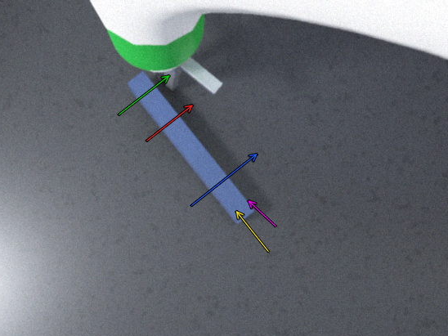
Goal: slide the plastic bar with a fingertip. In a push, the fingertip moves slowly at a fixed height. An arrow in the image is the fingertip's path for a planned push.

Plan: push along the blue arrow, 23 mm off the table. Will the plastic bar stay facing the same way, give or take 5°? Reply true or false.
false
